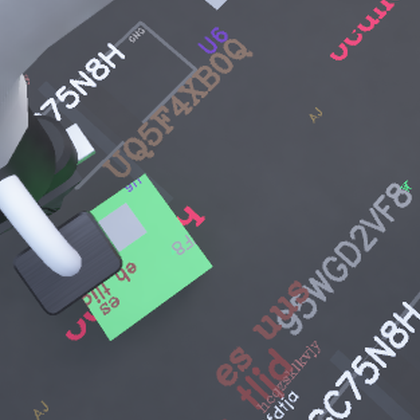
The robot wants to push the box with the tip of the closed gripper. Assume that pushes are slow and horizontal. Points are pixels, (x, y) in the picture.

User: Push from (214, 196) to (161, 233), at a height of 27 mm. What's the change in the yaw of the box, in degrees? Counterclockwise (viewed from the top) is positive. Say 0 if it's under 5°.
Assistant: 0

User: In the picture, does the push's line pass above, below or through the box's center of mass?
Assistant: Through it

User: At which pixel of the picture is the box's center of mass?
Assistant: (129, 256)

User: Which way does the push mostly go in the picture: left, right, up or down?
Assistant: left
